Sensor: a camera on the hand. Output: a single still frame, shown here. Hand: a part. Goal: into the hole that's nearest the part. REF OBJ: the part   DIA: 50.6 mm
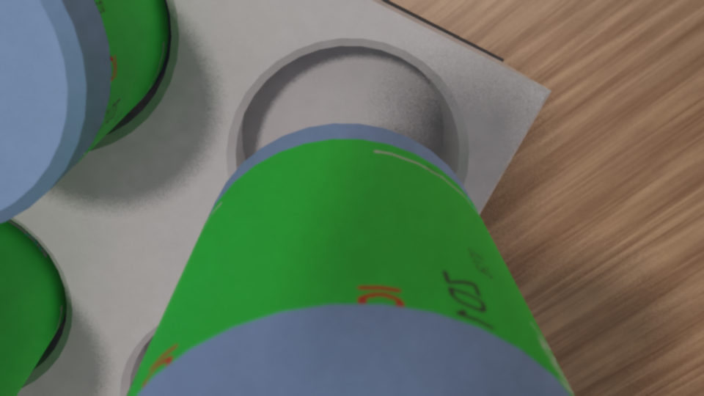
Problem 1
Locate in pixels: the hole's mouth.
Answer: x=349, y=161
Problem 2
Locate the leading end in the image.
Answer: x=343, y=252
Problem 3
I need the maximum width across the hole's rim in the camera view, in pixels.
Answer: 226 px
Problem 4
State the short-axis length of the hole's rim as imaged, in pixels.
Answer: 214 px
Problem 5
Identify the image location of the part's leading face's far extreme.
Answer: x=363, y=357
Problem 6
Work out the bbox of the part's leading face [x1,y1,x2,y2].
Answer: [218, 131, 467, 358]
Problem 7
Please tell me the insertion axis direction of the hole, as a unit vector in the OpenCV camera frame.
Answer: [-0.07, -0.35, 0.93]
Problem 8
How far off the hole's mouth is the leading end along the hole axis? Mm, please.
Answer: 40.6 mm
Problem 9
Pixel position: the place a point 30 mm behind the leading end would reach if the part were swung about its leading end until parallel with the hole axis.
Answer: x=356, y=342
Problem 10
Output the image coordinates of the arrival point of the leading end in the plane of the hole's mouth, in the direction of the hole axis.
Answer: x=333, y=180
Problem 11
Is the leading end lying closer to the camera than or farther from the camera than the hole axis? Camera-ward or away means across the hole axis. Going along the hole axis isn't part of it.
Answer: Farther
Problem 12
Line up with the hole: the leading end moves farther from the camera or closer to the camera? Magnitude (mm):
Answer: Closer, 4.0 mm
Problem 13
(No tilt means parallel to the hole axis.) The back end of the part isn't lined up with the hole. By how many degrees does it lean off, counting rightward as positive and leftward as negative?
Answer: -3°
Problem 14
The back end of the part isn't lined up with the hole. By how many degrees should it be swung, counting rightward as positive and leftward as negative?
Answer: +3°
